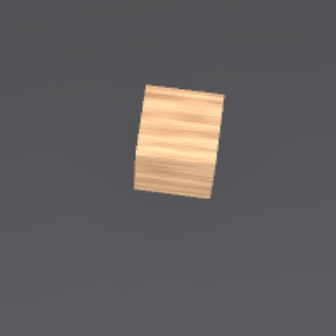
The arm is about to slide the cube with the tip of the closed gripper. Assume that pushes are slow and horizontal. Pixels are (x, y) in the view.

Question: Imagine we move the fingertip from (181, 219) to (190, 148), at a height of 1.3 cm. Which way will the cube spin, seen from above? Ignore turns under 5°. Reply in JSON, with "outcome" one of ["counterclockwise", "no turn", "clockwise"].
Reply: {"outcome": "counterclockwise"}
